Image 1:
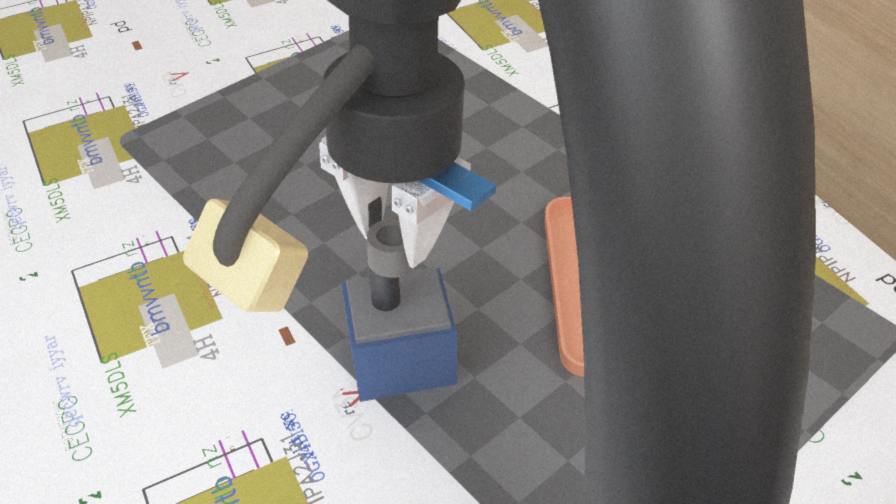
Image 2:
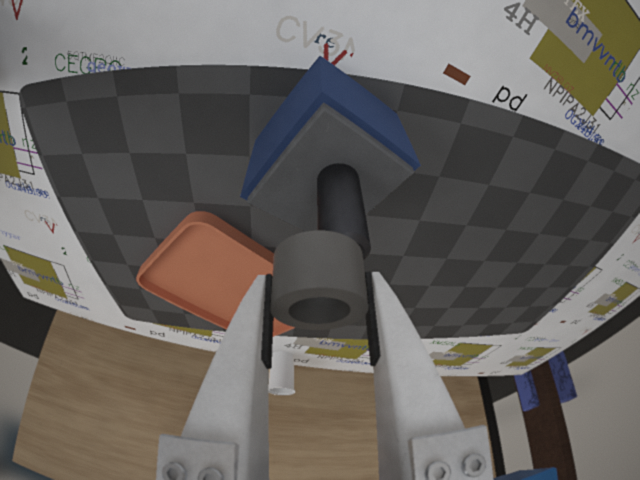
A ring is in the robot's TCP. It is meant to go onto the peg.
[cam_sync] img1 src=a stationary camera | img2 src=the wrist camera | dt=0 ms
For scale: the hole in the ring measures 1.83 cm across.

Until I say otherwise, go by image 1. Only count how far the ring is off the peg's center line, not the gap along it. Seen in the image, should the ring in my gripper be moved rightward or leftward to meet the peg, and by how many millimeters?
Leftward, 6 mm

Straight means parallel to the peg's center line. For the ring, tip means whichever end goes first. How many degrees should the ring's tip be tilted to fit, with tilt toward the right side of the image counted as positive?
3°

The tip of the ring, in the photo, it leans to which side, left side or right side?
left

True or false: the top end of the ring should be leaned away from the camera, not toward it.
False

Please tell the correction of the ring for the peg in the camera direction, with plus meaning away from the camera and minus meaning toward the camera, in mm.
+7 mm

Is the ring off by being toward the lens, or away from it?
Toward the lens, 7 mm.
